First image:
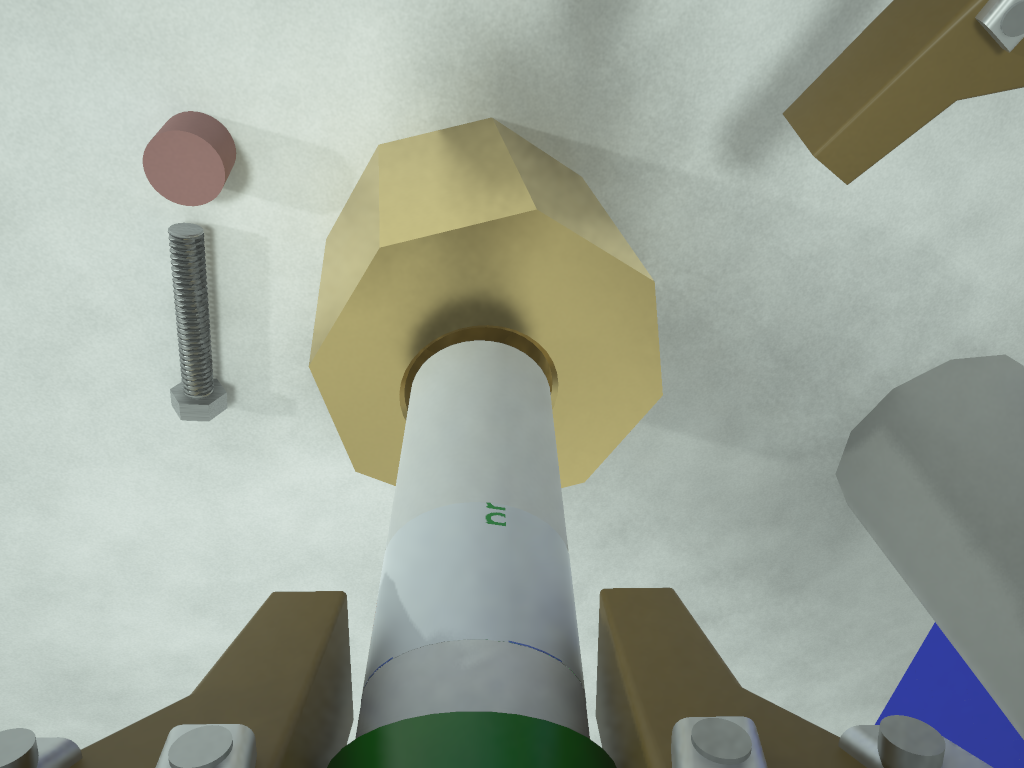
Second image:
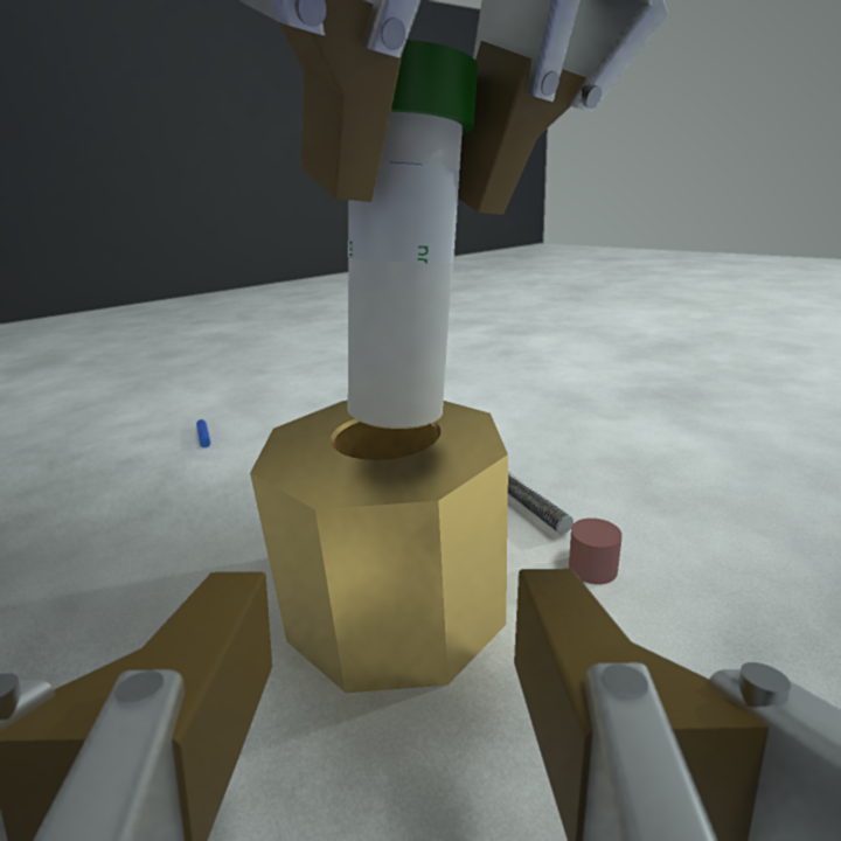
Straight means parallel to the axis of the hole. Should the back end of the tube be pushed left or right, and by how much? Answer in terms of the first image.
Right, 7°
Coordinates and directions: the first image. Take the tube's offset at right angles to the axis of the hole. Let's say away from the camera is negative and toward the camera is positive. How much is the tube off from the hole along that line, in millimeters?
+5 mm
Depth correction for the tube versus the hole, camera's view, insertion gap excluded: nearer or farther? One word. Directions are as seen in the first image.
farther
